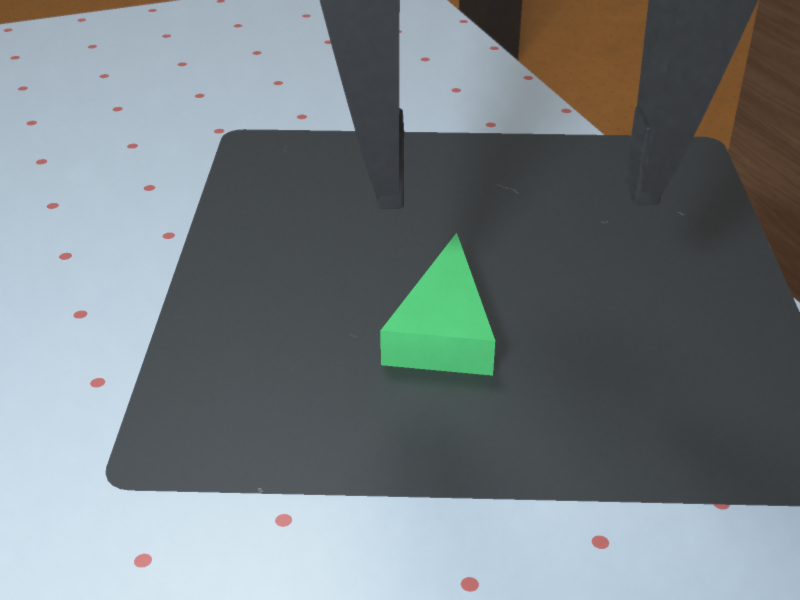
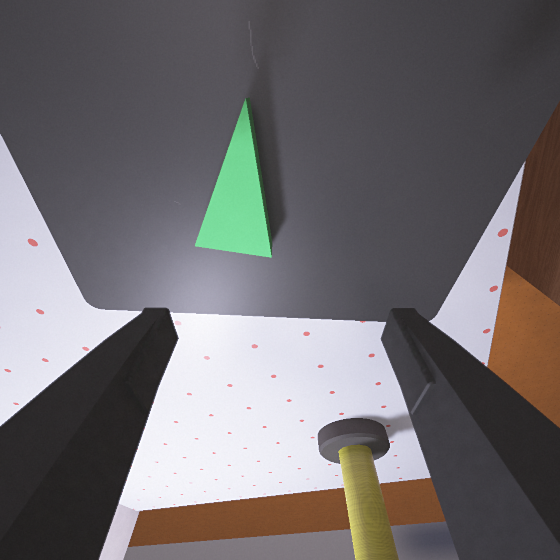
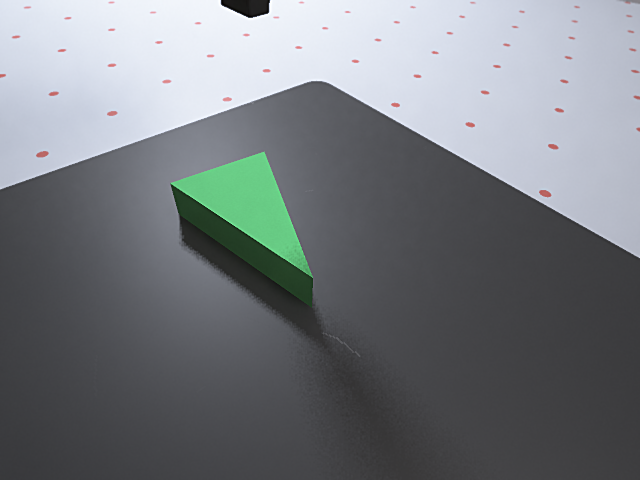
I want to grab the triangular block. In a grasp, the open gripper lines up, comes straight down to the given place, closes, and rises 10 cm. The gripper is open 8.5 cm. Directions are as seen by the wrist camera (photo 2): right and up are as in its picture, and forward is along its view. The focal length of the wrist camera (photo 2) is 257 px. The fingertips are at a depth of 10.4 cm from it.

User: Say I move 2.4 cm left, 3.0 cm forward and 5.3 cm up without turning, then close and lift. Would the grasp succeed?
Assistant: No
